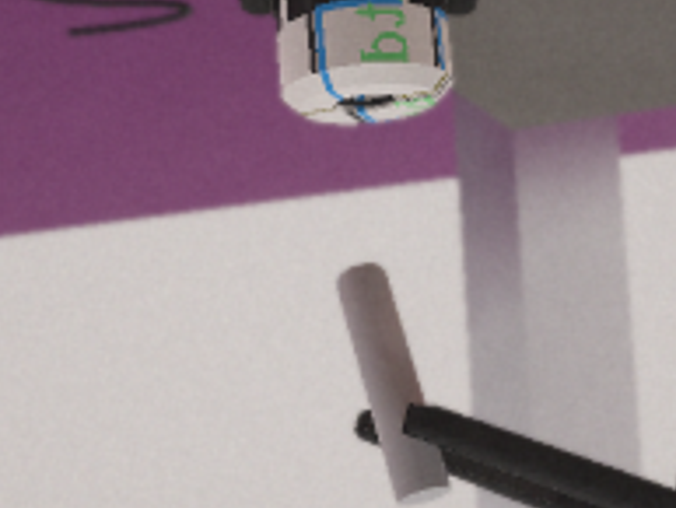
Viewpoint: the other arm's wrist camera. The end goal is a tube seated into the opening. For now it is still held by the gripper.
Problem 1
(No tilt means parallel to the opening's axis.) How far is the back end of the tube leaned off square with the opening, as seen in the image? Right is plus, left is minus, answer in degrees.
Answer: 10°
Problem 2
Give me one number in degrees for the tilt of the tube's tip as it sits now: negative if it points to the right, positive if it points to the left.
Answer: +10°
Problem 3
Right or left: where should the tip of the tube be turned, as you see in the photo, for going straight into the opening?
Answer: right
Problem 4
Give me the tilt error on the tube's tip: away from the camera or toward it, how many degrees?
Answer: Away from the camera, 18°
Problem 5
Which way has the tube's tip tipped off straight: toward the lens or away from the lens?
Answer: Away from the lens, by 18°.
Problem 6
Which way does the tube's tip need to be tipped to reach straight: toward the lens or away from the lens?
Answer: Toward the lens, by 18°.
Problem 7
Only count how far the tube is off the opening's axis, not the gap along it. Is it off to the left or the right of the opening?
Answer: left
